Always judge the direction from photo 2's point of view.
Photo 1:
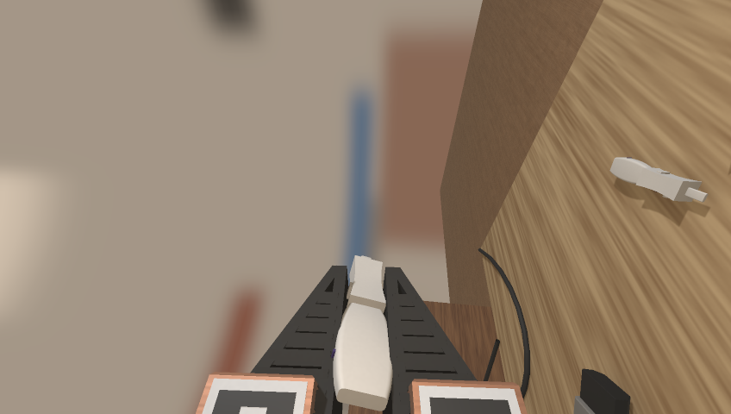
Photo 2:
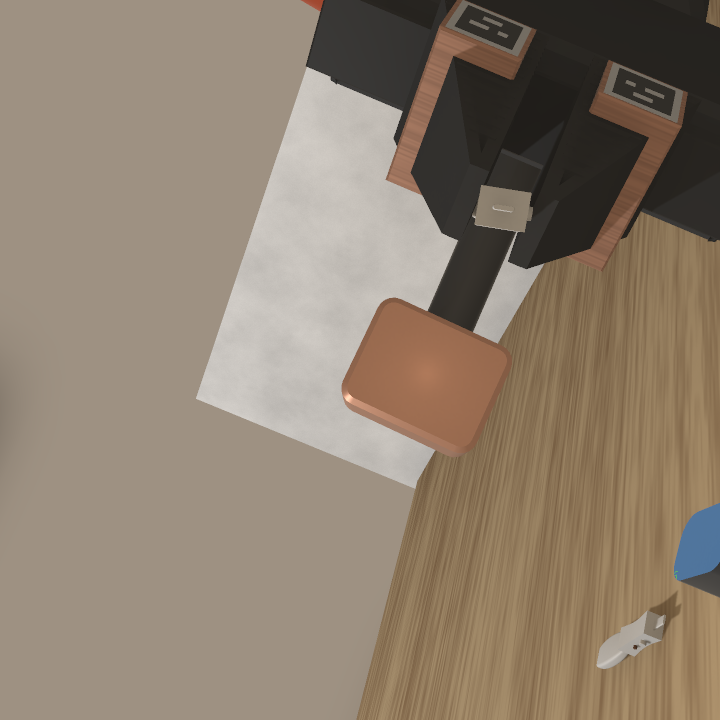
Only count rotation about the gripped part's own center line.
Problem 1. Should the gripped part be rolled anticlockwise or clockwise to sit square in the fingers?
Clockwise
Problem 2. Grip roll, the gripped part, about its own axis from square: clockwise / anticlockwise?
Anticlockwise
